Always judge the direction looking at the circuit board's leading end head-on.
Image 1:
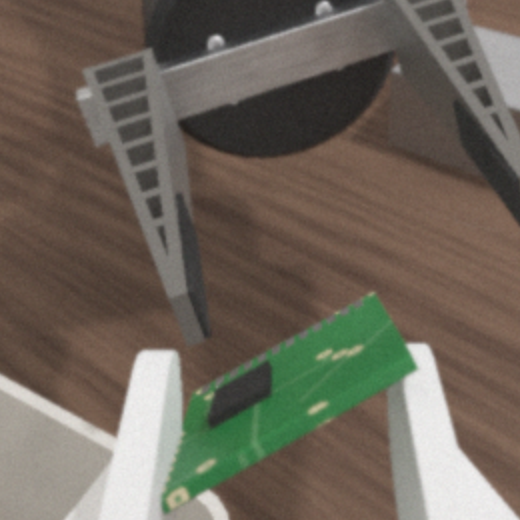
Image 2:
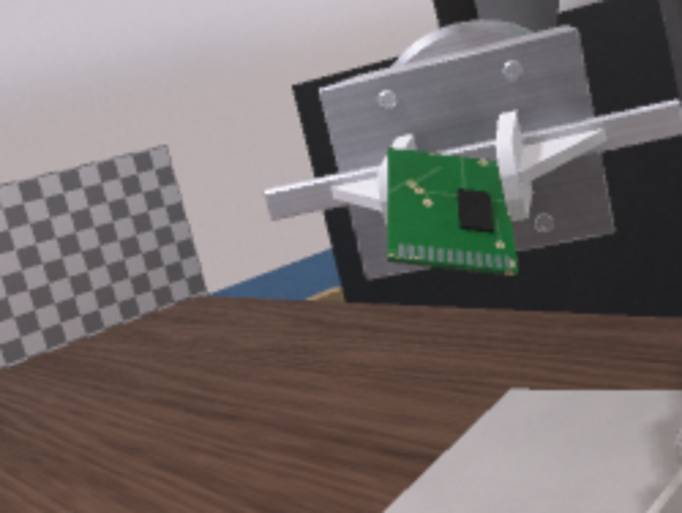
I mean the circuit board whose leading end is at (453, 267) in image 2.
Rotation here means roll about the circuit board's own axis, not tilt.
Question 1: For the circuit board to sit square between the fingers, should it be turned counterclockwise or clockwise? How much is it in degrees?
counterclockwise, 26 degrees
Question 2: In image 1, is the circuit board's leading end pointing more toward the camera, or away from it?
away
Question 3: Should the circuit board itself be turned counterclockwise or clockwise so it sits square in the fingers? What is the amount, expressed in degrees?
counterclockwise, 26 degrees
